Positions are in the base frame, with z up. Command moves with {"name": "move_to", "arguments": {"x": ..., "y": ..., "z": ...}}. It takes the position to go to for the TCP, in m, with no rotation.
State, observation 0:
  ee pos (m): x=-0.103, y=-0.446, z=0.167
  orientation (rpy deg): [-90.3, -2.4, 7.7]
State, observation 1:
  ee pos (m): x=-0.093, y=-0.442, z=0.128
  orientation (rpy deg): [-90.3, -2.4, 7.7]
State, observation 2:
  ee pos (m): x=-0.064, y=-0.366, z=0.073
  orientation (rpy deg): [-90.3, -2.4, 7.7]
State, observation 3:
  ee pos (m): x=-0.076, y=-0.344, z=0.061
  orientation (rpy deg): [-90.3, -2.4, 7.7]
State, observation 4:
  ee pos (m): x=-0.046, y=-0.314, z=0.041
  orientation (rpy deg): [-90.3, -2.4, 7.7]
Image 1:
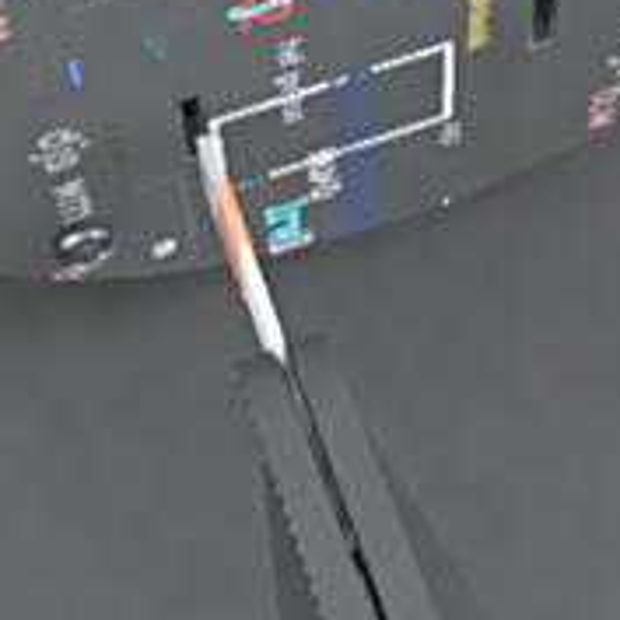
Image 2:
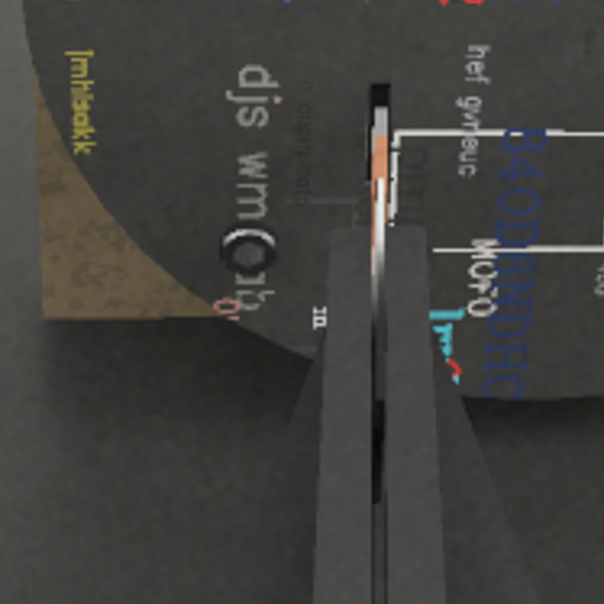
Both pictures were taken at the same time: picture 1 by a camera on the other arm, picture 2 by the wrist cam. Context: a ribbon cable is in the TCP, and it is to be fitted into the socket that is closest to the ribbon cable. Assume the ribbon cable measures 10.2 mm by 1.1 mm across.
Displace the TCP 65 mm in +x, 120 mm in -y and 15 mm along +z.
{"name": "move_to", "arguments": {"x": 0.019, "y": -0.434, "z": 0.056}}

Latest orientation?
[-90.3, -2.4, 7.7]

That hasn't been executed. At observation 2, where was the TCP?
x=-0.064, y=-0.366, z=0.073
